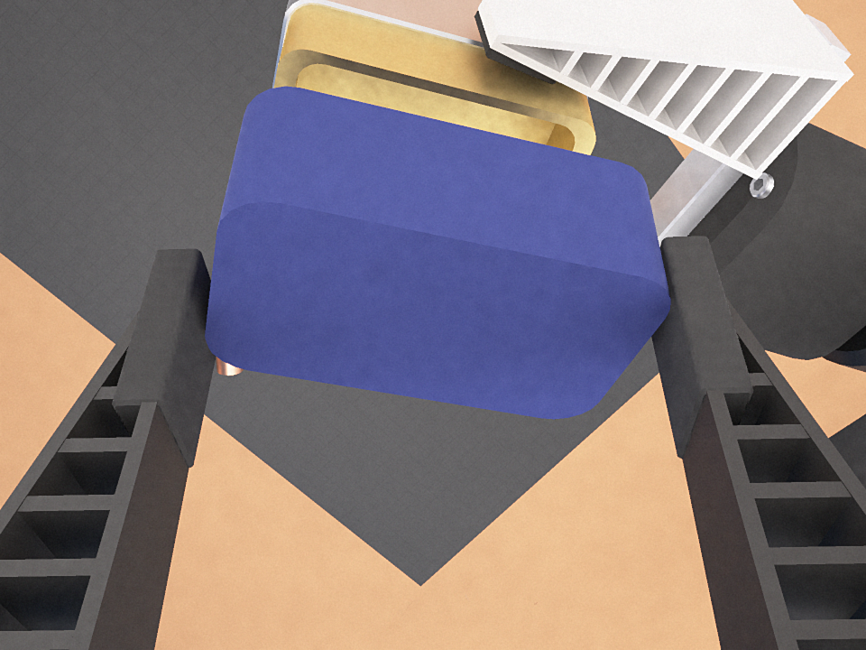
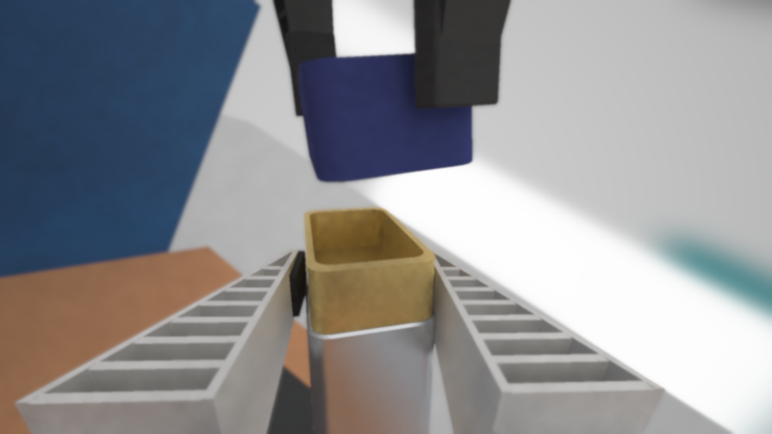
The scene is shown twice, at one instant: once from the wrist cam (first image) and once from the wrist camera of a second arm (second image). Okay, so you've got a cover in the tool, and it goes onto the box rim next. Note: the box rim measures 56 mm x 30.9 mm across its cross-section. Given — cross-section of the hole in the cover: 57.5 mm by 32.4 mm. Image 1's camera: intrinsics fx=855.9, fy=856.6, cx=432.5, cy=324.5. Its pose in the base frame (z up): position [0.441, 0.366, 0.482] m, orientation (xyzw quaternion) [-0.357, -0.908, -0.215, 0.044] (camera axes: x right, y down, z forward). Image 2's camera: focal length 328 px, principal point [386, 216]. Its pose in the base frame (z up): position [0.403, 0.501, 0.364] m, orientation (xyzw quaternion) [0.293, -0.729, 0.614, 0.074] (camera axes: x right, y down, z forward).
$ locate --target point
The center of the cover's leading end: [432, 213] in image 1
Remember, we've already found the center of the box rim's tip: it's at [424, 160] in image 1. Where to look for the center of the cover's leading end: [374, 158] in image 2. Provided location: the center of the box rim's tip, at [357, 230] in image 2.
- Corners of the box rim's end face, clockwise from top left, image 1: [281, 42], [604, 125], [540, 255], [256, 193]
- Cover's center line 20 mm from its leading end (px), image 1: [431, 312]
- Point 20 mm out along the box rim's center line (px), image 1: [423, 232]
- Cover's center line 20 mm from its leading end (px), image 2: [367, 84]
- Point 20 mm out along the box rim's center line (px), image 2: [355, 164]
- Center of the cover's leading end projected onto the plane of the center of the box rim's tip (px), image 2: [374, 228]
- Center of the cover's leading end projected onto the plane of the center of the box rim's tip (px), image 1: [433, 135]
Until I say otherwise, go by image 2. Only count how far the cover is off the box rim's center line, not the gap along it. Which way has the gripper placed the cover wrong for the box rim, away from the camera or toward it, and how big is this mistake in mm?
Away from the camera, 1.0 mm.
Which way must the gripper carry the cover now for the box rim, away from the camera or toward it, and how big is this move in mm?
Toward the camera, 1.0 mm.
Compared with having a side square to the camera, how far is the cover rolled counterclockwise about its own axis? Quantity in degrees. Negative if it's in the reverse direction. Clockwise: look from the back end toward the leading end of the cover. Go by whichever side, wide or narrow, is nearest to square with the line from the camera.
12
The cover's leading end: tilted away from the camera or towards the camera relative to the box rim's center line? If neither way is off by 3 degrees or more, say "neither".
neither
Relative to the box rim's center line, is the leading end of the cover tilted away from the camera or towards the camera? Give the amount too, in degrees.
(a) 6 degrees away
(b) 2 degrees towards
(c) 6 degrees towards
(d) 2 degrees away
d
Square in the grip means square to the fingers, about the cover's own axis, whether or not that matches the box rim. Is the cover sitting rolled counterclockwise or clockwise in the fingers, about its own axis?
Clockwise
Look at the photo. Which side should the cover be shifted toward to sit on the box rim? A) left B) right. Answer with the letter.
A
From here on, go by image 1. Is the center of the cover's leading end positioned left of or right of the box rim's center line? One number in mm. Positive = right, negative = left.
1.5
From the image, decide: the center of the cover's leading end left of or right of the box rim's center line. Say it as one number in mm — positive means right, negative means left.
1.5
